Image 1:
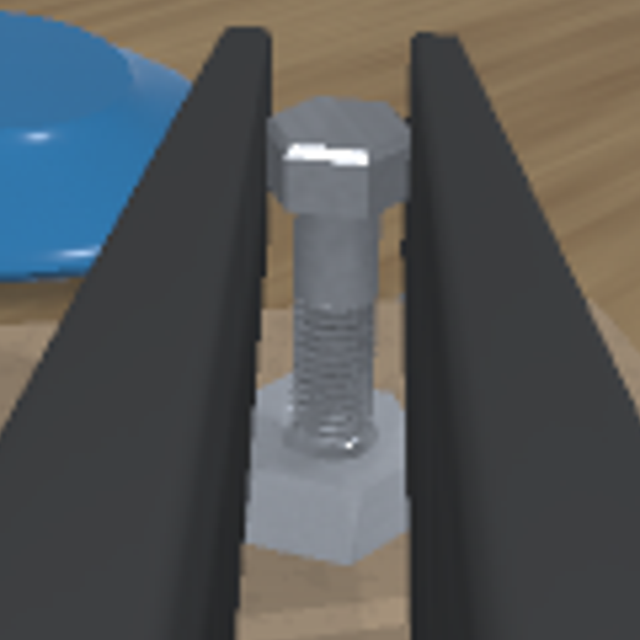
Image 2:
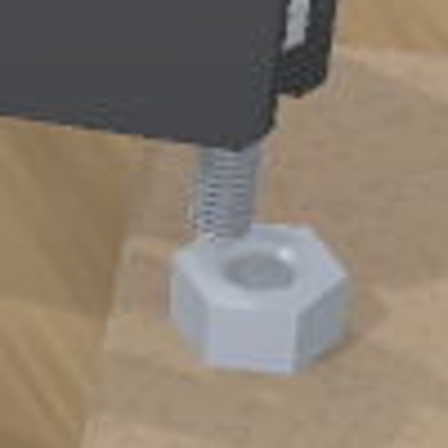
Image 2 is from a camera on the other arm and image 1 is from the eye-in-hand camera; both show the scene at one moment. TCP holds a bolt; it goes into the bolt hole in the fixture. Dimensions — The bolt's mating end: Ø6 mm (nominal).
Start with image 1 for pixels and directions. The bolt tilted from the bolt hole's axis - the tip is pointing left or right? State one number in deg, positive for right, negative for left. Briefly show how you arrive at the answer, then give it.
Tip at (331, 427)
20 mm back along its center line: (339, 177)
If it were straight, that would be at (368, 180)
The difference has a component of 29.7 px left
At about 14.98 px/mm, that's 29.7 / 14.98 = 2.0 mm
Its top leans asin(2.0 / 20) = 6° that way, so its tip points right
=> +6
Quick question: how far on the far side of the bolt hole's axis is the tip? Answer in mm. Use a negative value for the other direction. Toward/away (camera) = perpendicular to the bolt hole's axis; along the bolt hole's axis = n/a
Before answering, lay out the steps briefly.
Image 1: tip at (331, 427), bolt hole at (325, 429)
Image 2: tip at (219, 225), bolt hole at (260, 265)
Let g be the gap along the axis, d the offset away from image 1's camera, and s the offset to the right in image 1
s ≈ 0.4 mm
In image 1 it looks 0.2 mm out along the axis: 0.83 g + 0.55 d = 0.2
In image 2 it looks -3.9 mm across the axis (right is positive): 0.9 d - 0.44 s = -3.9
Solving: g = 3.0 mm, d = -4.1 mm
=> -4.1
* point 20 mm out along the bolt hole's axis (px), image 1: (361, 192)
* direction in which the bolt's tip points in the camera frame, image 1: [-0.04, 0.89, 0.45]
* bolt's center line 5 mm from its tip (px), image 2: (225, 176)
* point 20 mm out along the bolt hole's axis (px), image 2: (275, 77)
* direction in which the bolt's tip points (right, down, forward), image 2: [-0.07, 0.88, 0.48]
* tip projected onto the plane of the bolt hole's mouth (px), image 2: (217, 252)
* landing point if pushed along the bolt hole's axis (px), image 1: (326, 461)
